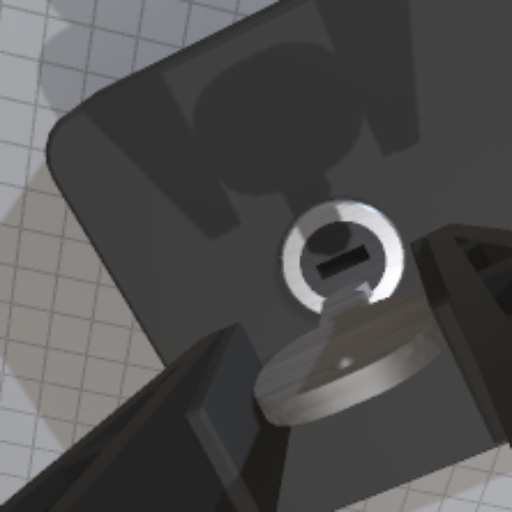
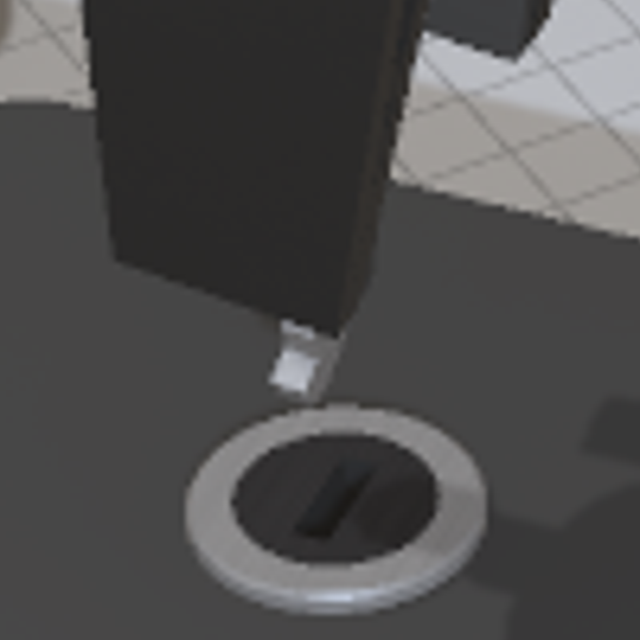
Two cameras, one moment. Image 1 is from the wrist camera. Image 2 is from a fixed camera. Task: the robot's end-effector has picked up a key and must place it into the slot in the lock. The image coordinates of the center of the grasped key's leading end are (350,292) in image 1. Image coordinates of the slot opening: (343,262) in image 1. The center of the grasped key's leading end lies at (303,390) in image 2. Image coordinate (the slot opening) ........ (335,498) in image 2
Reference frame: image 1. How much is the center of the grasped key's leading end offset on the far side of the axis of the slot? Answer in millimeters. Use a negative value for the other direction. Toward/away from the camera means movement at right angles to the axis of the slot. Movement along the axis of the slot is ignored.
1.9
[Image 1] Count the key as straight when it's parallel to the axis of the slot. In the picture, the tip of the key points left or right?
right
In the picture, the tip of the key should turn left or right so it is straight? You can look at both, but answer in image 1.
left
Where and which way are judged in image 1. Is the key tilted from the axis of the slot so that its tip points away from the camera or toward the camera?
away
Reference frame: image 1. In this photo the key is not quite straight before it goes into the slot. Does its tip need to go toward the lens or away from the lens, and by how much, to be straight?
Toward the lens, 8.0°
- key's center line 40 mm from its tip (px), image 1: (349,381)
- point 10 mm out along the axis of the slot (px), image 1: (345,284)
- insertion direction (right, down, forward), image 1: [-0.01, -0.36, 0.93]
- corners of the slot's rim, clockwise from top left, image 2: (343,455), (380,465), (328,542), (290,532)
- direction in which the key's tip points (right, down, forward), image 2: [-0.09, 0.64, 0.77]
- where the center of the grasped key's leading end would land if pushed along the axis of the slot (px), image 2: (310,492)
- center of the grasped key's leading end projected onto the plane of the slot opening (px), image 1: (347,272)
